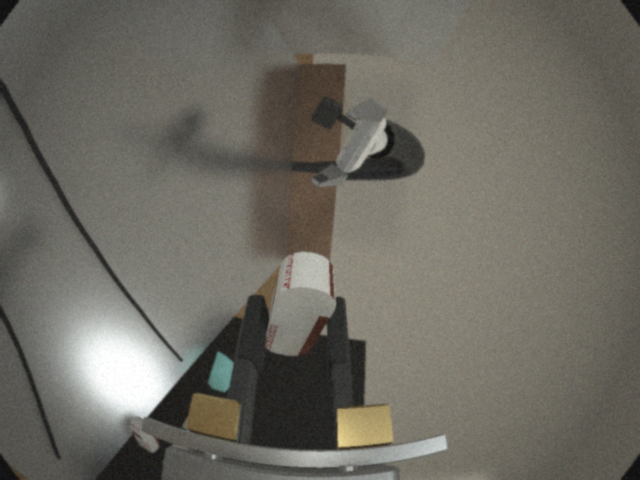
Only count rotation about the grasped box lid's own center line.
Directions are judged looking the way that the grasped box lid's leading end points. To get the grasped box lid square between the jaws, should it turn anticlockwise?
Yes
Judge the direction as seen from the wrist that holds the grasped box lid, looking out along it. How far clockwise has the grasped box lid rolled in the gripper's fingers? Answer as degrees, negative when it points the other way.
16.1
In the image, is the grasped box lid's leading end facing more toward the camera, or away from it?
Away
